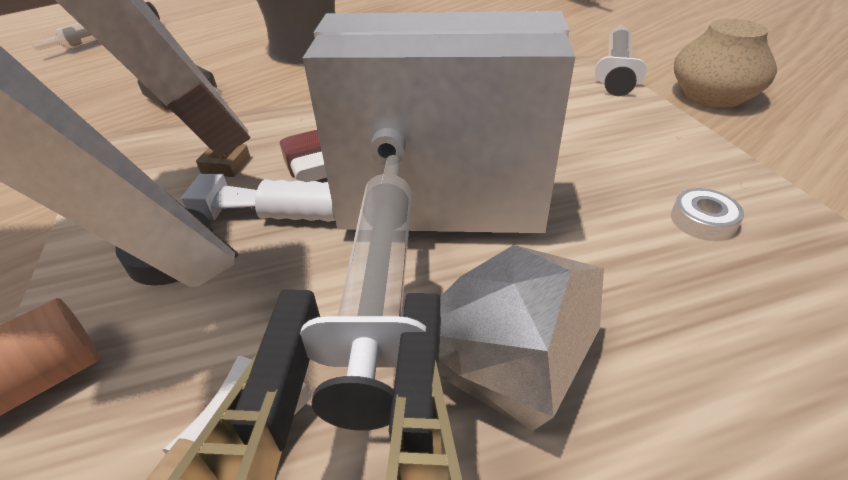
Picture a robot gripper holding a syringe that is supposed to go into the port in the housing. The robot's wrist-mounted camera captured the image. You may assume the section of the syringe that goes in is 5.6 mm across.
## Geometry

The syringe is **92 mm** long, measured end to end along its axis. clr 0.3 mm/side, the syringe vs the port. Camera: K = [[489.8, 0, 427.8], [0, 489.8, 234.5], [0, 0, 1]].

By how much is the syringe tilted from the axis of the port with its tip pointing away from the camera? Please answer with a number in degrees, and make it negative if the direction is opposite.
+2
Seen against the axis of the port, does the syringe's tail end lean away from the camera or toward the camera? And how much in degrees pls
2° toward
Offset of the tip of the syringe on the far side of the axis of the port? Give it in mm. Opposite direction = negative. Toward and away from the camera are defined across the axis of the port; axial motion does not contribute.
+3.0
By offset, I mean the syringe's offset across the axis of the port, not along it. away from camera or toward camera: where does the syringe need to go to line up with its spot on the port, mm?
toward camera, 3.0 mm
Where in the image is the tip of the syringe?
[393, 160]
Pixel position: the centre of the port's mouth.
[386, 151]
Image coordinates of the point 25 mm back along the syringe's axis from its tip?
[386, 204]
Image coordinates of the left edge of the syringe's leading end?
[386, 159]
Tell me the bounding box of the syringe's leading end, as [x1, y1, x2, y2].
[386, 155, 399, 166]
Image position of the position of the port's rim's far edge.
[385, 158]
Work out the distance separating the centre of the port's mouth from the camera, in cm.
16.7 cm
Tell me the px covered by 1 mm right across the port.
3.0
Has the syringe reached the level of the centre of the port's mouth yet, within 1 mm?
Yes
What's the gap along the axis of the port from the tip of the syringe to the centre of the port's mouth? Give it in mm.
0.3 mm
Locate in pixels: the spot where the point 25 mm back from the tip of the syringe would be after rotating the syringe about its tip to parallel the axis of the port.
[383, 206]
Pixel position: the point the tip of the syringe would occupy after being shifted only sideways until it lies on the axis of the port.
[386, 151]
